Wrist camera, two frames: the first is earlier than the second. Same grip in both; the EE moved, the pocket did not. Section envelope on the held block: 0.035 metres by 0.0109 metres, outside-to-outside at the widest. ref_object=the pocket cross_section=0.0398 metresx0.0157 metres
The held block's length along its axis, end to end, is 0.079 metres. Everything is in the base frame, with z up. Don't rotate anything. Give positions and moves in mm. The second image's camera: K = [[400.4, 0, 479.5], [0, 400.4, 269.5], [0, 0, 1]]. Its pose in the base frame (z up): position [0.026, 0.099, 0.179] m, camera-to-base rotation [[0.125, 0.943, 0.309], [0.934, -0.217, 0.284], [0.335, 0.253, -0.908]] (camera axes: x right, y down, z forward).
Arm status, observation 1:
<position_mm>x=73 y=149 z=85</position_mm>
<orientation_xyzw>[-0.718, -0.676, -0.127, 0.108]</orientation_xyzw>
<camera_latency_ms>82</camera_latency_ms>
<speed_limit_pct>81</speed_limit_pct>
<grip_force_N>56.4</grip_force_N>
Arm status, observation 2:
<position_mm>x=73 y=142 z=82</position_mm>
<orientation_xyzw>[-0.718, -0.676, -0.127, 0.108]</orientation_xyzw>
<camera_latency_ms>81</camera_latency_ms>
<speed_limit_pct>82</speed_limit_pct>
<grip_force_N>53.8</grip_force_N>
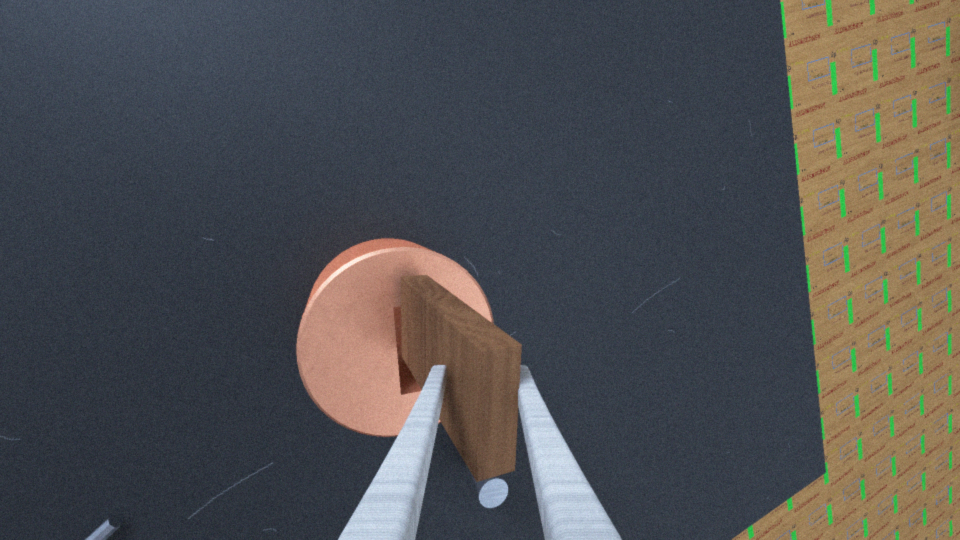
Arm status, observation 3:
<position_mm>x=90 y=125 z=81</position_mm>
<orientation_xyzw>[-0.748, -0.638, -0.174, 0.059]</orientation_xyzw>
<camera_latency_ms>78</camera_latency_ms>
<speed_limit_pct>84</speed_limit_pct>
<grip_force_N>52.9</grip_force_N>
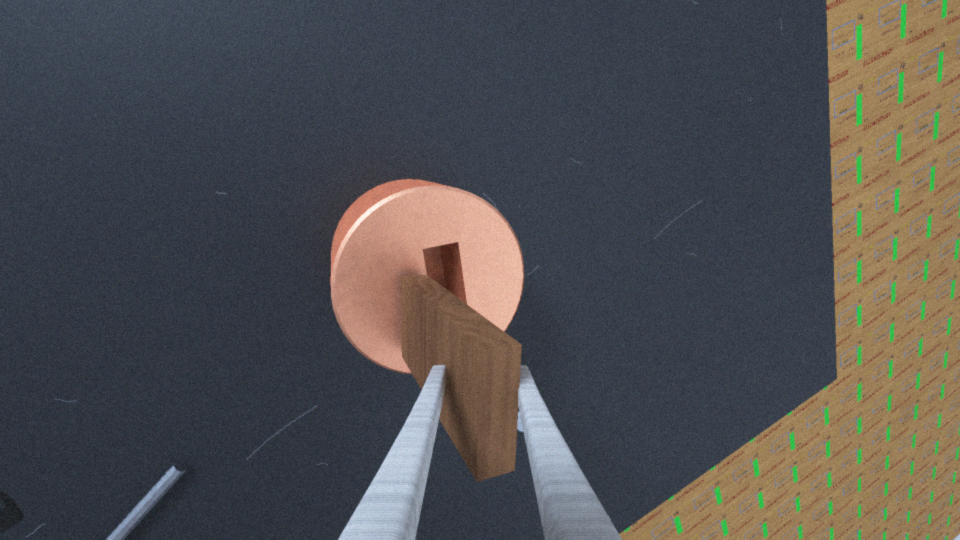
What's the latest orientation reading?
[-0.748, -0.638, -0.174, 0.059]
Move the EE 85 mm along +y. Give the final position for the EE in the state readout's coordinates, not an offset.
x=90 y=210 z=81
